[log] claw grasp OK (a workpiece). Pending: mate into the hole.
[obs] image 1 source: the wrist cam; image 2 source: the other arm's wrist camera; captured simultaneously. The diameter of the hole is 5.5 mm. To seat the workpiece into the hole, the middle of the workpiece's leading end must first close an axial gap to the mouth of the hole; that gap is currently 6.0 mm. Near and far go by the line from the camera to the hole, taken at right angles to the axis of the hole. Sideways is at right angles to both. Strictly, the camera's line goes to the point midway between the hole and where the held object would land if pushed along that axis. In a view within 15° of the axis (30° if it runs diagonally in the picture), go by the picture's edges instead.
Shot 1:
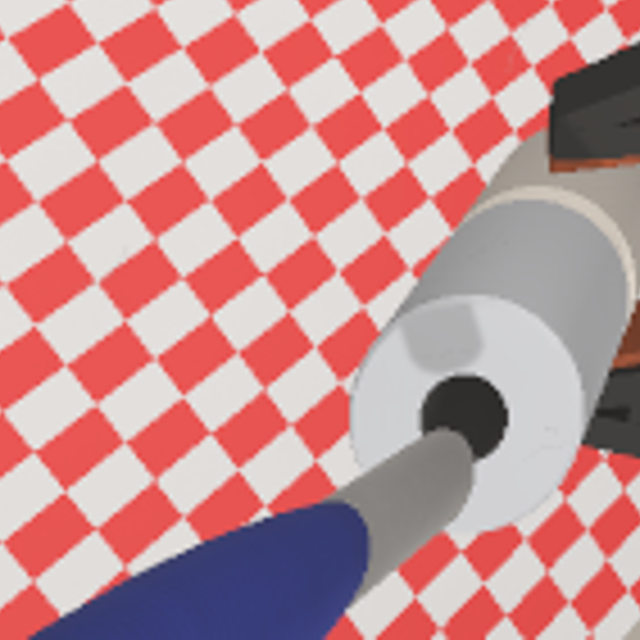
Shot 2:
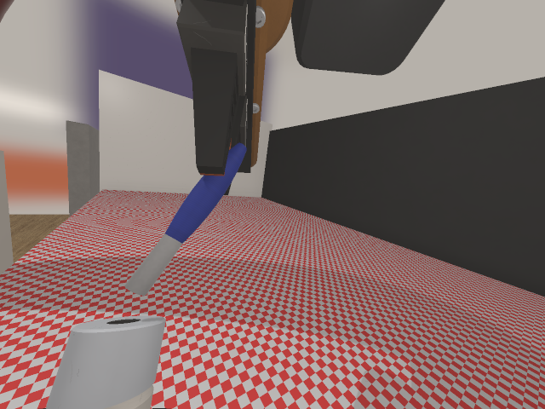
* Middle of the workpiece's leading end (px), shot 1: (436, 479)
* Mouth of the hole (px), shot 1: (463, 418)
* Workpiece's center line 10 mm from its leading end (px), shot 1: (352, 540)
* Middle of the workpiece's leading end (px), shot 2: (135, 290)
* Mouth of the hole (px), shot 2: (124, 321)
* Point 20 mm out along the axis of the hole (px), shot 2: (146, 229)
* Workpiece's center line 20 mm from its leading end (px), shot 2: (190, 215)
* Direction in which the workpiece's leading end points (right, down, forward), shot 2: [-0.44, 0.80, -0.41]
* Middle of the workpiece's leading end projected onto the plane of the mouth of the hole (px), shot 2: (127, 322)
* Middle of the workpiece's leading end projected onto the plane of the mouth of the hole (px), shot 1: (479, 399)

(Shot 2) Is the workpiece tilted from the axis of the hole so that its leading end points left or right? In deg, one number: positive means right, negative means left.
-24

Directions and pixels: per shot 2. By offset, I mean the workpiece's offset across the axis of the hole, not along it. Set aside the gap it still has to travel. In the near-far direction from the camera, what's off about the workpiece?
It's too near the camera.

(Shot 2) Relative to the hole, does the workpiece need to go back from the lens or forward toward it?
Back from the lens, 1.5 mm.

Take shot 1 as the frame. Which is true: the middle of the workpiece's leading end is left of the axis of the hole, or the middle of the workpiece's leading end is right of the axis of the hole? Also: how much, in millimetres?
0.3 mm right

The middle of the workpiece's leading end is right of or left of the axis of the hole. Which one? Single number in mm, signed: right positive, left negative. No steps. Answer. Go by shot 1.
+0.3
